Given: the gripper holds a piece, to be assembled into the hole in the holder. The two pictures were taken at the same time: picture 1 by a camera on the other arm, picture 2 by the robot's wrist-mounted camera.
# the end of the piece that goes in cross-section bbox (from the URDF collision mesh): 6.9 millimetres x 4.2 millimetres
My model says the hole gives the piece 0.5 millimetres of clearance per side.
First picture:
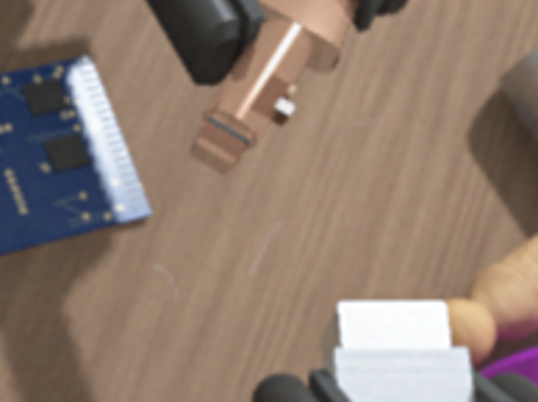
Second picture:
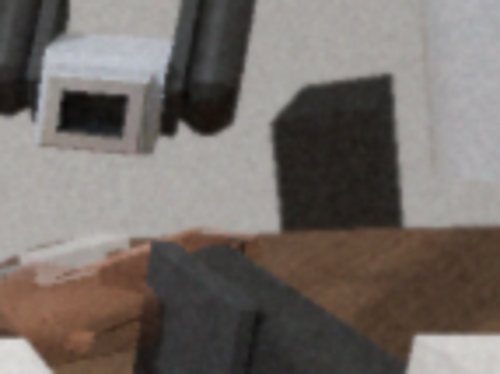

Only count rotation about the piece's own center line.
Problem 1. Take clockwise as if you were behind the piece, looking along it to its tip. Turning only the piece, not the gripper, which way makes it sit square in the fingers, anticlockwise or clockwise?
clockwise

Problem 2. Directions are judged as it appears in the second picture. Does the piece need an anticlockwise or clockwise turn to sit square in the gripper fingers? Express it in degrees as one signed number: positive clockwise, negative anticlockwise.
+9.8

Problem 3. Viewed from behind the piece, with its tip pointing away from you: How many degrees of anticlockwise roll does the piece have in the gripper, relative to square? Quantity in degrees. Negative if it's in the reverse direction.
+9.8
